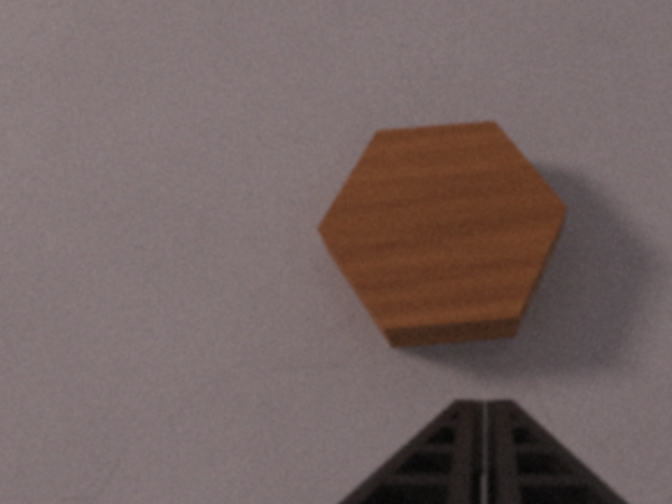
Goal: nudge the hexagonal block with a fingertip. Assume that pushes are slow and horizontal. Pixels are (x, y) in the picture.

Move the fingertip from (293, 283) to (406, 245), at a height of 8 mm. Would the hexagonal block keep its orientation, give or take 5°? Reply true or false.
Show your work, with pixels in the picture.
In the picture, it goes mostly right.
The center of mass is at (444, 231).
The push's line passes through the center of mass.
Pushing right, through the center of mass, slides it with almost no turn.
Answer: true
